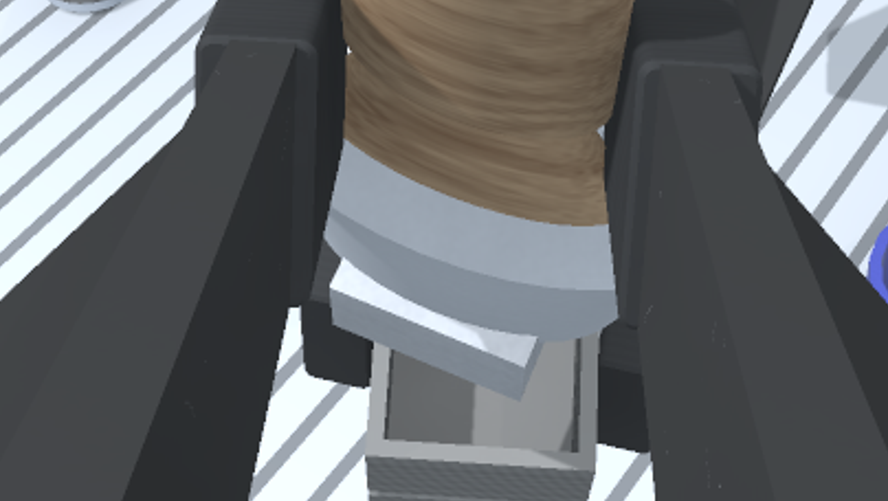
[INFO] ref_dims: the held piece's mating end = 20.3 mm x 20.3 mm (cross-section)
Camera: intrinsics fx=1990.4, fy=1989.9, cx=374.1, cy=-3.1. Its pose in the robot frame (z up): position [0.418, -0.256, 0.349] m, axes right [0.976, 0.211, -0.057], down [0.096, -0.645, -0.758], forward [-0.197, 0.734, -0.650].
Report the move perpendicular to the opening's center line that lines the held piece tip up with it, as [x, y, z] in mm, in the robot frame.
[2.9, -0.7, -0.6]

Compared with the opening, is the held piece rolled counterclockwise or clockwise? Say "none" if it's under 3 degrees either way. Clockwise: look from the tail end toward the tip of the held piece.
clockwise

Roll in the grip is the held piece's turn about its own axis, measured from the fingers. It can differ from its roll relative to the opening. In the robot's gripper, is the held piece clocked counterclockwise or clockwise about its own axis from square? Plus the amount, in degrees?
clockwise, 19 degrees

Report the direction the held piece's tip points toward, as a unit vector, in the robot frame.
[-0.11, 0.33, -0.94]

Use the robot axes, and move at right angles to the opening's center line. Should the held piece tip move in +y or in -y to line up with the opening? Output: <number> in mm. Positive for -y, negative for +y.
1

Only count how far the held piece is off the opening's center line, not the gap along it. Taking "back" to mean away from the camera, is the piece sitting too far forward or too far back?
too far back

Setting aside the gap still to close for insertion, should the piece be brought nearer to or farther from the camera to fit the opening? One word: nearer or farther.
nearer

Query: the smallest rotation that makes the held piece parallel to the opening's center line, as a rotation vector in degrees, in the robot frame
[0, 0, 0]
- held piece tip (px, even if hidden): (463, 294)
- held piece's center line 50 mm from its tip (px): (475, 79)
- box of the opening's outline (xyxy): [383, 257, 583, 452]
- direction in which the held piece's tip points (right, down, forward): [0.02, 0.49, 0.87]
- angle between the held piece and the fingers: 47 degrees
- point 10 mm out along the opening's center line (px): (488, 321)
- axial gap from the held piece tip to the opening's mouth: 14 mm
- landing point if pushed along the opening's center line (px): (460, 341)
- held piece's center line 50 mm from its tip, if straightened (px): (475, 79)
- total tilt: 0 degrees
